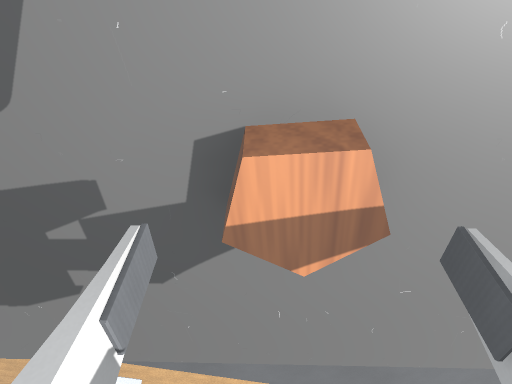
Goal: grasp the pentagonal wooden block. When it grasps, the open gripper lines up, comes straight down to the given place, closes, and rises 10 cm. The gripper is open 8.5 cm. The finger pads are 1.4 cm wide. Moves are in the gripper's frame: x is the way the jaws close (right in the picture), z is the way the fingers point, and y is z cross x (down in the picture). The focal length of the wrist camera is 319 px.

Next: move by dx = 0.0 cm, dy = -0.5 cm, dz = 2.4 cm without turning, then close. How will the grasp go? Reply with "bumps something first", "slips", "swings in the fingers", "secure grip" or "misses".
secure grip

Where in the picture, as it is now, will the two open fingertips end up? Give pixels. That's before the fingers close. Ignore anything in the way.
(170, 178) and (421, 180)

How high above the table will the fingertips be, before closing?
0.9 cm
